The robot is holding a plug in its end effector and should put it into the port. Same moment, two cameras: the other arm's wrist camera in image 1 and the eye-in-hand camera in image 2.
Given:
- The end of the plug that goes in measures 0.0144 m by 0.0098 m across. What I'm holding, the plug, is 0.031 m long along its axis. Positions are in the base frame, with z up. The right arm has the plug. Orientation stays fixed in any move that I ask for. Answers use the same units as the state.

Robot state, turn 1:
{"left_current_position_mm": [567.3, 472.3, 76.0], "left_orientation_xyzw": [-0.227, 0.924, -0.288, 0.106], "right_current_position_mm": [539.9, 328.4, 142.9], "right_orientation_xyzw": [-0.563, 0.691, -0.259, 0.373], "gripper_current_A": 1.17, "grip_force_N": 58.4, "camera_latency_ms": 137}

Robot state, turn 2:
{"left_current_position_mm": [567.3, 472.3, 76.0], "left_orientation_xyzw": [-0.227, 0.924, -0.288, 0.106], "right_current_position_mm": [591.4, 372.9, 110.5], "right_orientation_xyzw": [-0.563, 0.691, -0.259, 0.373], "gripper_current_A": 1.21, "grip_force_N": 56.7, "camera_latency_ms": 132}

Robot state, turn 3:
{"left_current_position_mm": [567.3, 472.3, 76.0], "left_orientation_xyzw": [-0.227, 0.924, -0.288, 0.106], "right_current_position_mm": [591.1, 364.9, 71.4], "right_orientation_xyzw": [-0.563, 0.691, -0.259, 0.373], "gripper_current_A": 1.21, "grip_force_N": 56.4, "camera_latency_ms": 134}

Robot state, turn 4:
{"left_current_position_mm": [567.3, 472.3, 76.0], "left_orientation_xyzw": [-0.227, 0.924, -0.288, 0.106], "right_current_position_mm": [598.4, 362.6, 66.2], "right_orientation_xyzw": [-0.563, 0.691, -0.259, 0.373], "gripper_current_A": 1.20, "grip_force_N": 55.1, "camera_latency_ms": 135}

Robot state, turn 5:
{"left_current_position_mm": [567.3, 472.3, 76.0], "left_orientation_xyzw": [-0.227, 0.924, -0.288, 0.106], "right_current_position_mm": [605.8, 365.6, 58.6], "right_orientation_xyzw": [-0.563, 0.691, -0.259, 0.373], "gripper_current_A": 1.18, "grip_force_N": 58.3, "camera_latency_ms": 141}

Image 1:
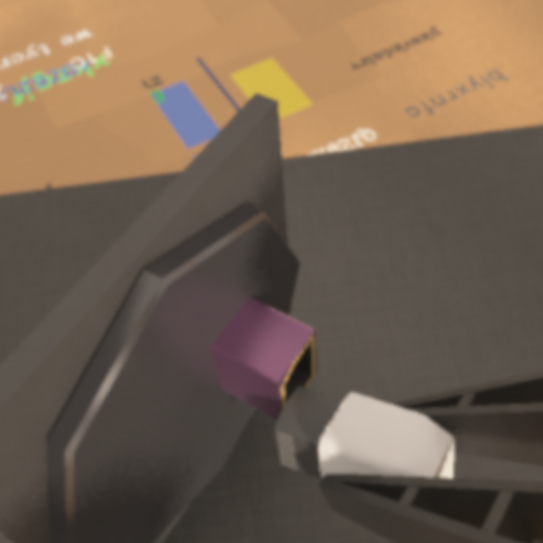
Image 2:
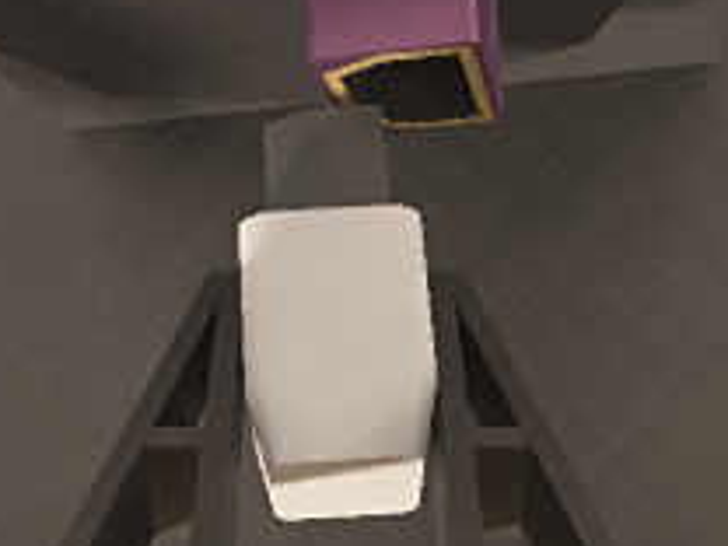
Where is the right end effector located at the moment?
[605.8, 365.6, 58.6]
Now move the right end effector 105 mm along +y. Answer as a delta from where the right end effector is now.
[0.0, 105.0, 0.0]
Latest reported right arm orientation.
[-0.563, 0.691, -0.259, 0.373]
